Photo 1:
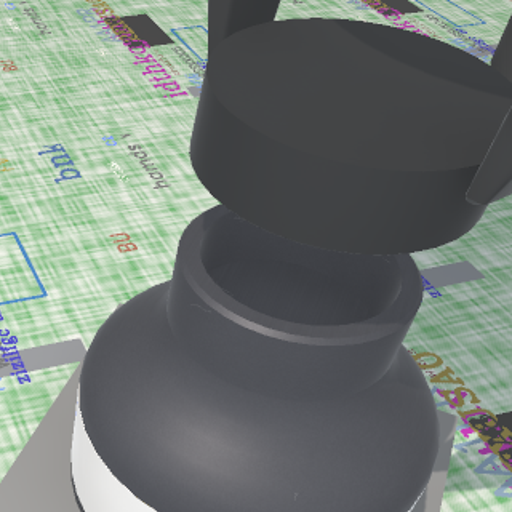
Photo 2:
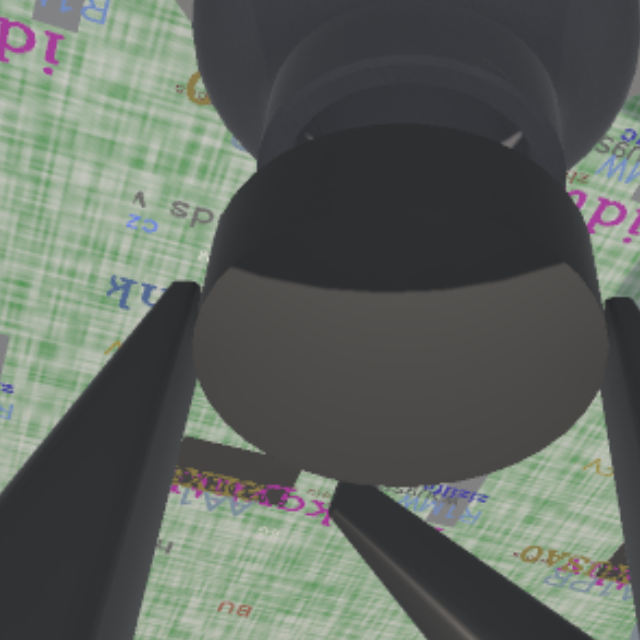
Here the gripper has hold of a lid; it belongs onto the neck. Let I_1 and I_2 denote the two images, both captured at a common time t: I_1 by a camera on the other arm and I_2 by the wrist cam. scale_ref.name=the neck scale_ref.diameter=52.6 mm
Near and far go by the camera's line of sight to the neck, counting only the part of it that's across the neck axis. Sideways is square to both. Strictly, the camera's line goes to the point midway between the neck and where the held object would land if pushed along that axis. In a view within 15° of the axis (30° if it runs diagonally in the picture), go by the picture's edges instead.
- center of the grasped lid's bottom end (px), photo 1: [332, 166]
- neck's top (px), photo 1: [298, 259]
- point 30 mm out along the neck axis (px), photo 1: [340, 135]
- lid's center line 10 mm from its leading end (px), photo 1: [349, 121]
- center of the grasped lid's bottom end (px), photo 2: [403, 272]
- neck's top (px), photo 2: [411, 187]
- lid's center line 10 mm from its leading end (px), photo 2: [402, 322]
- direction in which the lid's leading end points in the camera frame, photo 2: [-0.02, -0.59, 0.81]
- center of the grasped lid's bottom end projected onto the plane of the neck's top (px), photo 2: [407, 177]
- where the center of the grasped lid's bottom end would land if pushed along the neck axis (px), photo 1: [302, 254]
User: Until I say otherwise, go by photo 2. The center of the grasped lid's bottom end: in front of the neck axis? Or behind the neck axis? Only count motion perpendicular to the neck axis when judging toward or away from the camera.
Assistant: in front
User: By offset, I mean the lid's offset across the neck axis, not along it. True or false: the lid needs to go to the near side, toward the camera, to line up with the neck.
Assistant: False
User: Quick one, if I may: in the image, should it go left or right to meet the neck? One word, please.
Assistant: right
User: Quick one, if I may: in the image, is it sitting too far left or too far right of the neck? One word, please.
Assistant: left
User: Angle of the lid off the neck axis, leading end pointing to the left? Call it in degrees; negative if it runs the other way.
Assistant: 1.2
